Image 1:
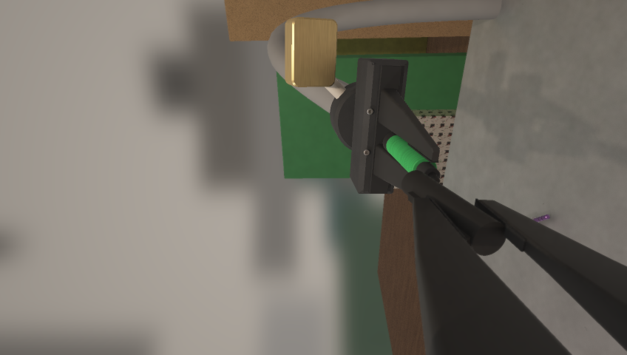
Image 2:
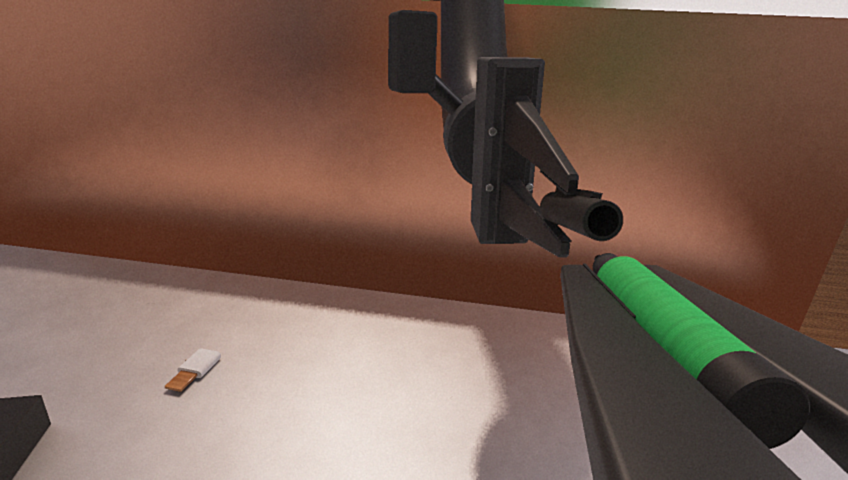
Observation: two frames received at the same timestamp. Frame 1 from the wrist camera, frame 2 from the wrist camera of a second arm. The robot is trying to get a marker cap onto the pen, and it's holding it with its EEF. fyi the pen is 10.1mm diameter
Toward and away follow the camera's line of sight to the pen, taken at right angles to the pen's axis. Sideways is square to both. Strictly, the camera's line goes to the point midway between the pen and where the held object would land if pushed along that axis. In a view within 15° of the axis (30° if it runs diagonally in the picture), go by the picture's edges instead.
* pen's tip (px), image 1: [437, 181]
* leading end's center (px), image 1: [413, 182]
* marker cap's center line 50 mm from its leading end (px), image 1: [476, 229]
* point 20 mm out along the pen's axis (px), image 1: [454, 196]
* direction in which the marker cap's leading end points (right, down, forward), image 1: [-0.21, -0.34, 0.92]
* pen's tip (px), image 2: [598, 258]
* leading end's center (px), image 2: [603, 221]
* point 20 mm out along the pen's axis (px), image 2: [579, 241]
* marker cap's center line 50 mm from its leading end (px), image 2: [559, 207]
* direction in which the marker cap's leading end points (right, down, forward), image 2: [0.00, 0.15, -0.99]
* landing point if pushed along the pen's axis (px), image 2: [604, 221]
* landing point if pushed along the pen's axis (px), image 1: [412, 181]
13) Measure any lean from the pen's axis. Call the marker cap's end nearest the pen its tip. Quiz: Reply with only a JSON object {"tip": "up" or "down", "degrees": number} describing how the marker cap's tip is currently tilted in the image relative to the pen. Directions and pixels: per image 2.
{"tip": "up", "degrees": 8}
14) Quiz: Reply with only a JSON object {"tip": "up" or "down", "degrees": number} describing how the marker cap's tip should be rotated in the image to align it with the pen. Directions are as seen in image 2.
{"tip": "down", "degrees": 8}
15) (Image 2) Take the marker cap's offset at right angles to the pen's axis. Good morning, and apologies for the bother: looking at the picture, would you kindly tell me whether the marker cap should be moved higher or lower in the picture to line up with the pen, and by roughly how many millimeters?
Lower, by 13.0 mm
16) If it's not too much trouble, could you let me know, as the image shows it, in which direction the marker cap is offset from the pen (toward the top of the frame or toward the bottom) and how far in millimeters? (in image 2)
Toward the top of the frame, 13.0 mm
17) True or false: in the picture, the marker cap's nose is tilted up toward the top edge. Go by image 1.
False
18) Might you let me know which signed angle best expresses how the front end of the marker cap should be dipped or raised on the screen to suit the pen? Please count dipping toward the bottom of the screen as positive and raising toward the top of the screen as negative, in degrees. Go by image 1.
-6°
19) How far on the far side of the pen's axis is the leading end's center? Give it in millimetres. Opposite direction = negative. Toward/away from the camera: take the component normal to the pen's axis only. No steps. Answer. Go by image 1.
-9.5
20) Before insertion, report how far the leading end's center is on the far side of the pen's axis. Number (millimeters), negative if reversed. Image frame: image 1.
-9.5
